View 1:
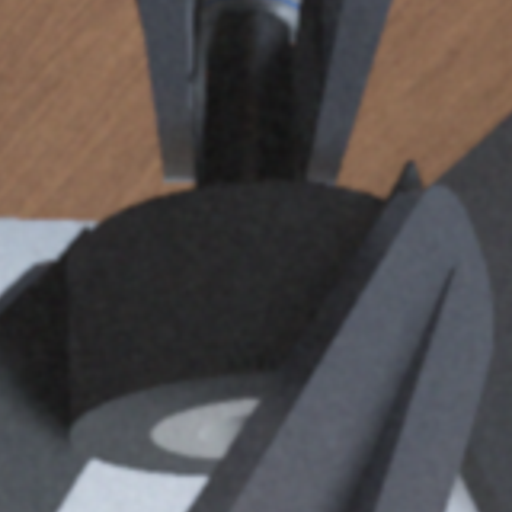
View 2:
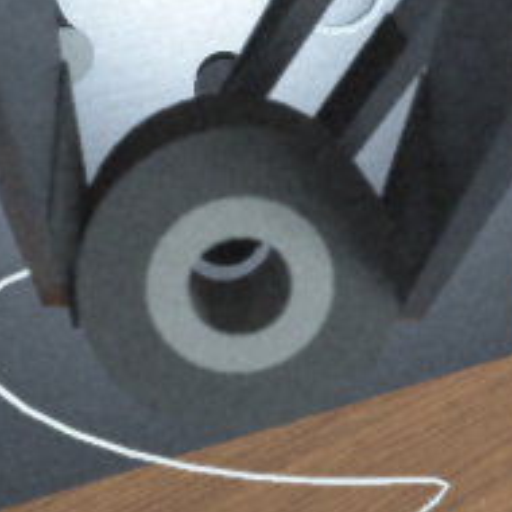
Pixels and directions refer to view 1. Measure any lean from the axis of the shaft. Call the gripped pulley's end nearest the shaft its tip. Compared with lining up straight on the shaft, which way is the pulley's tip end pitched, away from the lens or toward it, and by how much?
Away from the lens, 2°
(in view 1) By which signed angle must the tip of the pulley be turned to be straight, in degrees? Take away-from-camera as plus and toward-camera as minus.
-2°
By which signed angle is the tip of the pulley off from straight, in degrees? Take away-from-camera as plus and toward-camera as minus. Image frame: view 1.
+2°
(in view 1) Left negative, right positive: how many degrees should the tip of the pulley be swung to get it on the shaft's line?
4°
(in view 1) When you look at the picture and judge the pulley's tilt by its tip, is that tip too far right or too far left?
The tip is too far left.
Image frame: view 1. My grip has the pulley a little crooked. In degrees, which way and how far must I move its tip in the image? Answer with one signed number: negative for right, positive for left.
-4°
